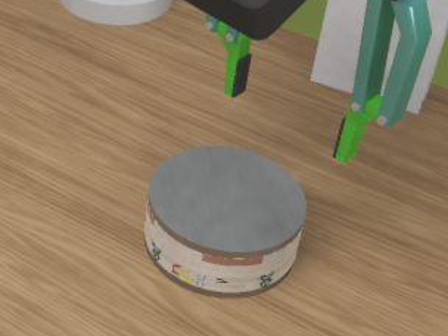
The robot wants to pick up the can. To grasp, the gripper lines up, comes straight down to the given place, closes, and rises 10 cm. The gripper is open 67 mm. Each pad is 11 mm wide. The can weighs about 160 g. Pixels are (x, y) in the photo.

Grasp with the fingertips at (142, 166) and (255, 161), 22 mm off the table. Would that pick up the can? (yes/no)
no
